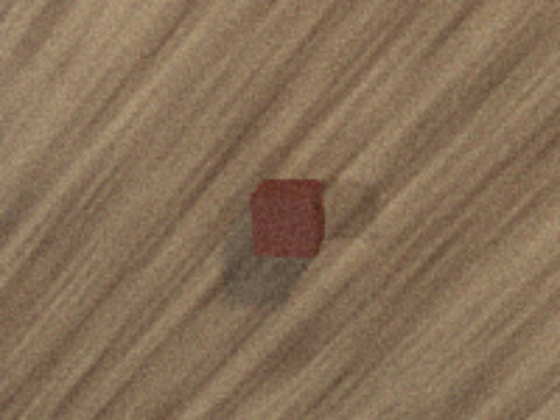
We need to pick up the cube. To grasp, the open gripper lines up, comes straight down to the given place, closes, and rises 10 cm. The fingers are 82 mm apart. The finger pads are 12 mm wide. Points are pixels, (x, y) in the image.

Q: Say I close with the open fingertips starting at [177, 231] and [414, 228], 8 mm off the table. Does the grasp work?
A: Yes.
